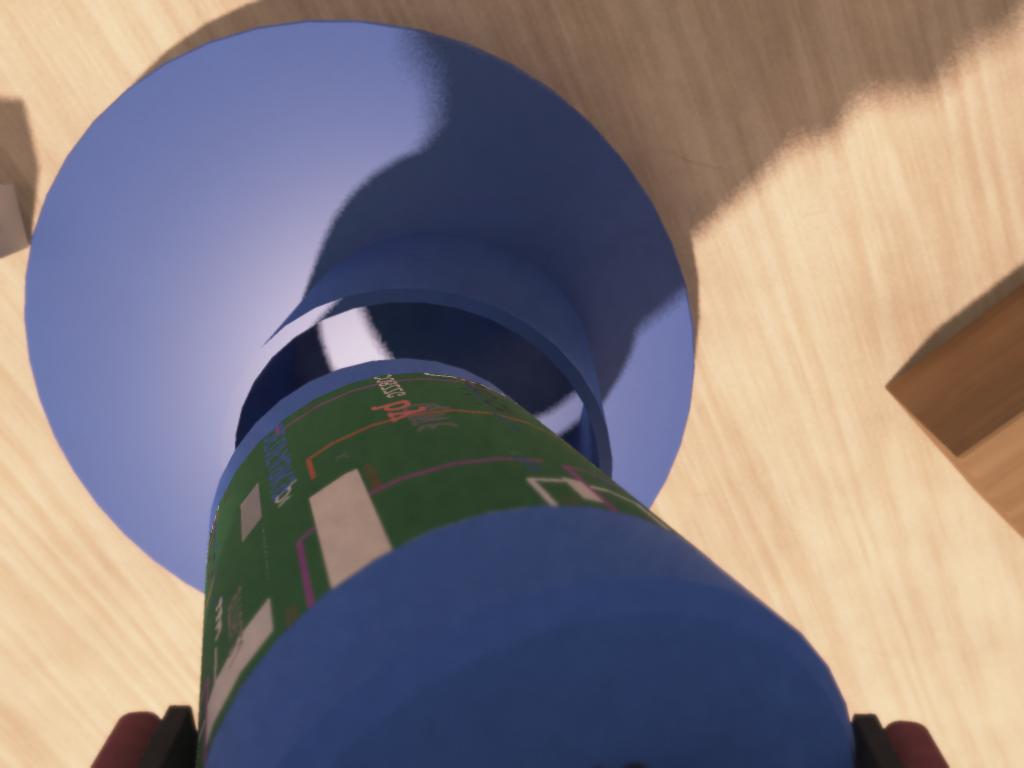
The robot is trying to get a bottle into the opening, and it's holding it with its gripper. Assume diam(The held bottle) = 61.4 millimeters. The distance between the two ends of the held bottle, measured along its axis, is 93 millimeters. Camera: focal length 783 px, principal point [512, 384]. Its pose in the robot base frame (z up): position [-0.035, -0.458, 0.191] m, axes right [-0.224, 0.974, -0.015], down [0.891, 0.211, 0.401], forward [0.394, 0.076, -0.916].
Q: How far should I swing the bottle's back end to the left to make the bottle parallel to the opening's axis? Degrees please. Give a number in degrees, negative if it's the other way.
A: +17
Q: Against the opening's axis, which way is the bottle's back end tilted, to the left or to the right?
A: Right
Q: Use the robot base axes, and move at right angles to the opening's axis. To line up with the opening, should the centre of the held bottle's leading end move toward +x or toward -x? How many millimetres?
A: -x, 3.3 mm
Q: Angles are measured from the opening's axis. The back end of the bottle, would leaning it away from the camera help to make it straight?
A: Yes
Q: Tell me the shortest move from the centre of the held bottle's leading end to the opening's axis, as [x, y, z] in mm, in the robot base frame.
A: [-3.3, 2.3, 0.0]
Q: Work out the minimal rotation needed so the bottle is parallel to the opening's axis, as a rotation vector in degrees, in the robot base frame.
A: [18, 12, 0]
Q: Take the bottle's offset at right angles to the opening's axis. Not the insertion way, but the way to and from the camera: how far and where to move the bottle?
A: 3.4 mm closer to the camera
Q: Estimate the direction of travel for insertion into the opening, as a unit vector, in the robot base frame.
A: [0.00, 0.00, -1.00]
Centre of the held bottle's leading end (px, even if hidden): [392, 523]
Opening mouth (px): [417, 476]
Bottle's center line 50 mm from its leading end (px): [472, 695]
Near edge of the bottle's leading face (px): [421, 369]
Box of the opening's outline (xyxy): [235, 302, 599, 620]
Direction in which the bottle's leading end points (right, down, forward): [-0.33, -0.25, 0.91]
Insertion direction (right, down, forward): [0.02, -0.40, 0.92]
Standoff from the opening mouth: 12.2 mm
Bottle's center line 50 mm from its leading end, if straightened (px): [328, 759]
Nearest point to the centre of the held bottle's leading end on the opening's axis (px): [408, 511]
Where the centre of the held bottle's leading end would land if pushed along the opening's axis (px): [402, 488]
